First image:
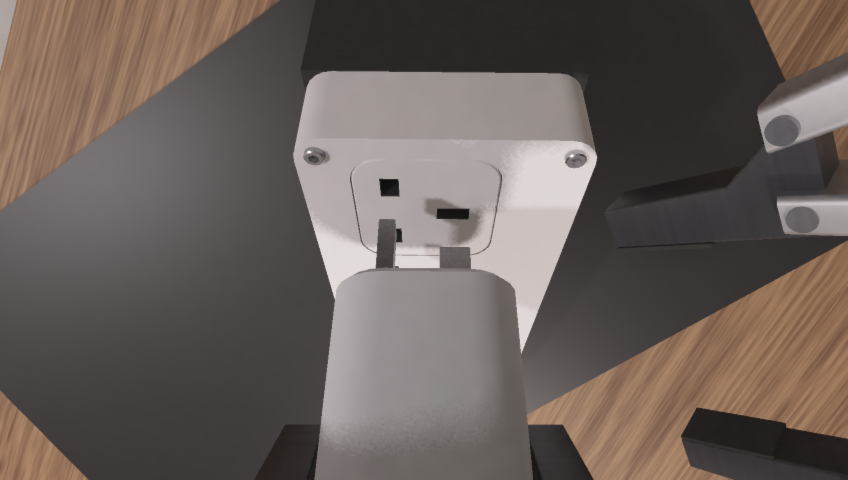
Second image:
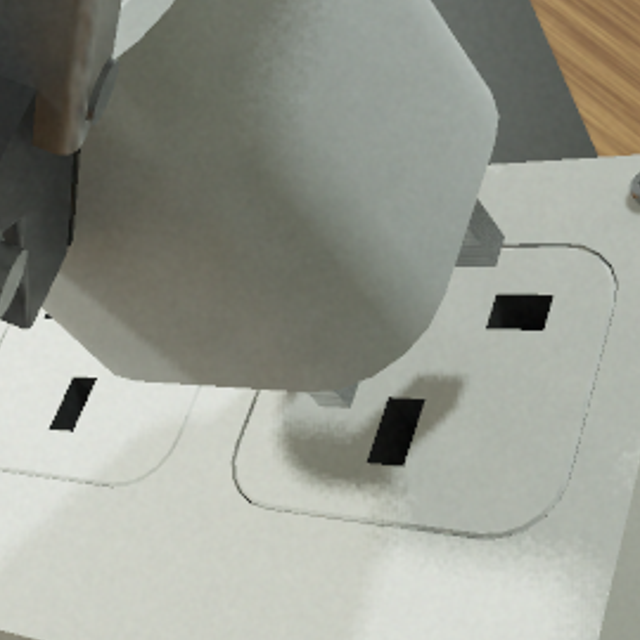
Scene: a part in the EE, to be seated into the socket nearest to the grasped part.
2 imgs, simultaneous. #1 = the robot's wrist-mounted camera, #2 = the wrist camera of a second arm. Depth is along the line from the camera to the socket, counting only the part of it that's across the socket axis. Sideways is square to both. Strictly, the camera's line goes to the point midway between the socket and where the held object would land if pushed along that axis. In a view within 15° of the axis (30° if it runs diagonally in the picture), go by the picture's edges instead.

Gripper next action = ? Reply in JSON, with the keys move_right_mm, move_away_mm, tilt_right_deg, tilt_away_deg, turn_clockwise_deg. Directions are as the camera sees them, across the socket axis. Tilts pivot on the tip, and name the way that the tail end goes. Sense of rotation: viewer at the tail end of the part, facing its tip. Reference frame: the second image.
{"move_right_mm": 0.1, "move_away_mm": 0.2, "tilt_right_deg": 0, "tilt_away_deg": 0, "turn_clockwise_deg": 0}
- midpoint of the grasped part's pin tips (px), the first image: [426, 249]
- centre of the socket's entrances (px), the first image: [425, 213]
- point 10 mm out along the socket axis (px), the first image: [425, 243]
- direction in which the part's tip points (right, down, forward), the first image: [0.01, -0.83, 0.56]
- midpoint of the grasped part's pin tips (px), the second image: [367, 323]
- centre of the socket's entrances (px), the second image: [413, 376]
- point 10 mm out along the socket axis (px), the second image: [375, 331]
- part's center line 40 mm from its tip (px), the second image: [180, 104]
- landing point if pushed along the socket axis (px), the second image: [414, 378]
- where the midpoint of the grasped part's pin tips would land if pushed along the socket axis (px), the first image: [426, 213]
